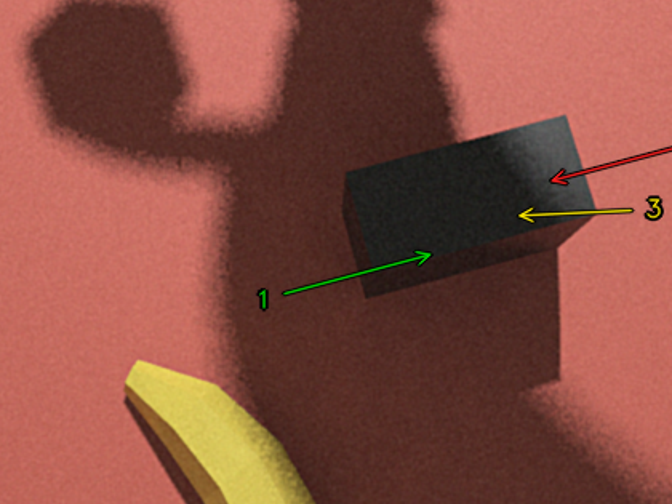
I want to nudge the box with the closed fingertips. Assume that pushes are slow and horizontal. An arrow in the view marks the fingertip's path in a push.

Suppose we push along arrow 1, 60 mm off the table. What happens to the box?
It slides, and turns counterclockwise by about 10° (seen from above).
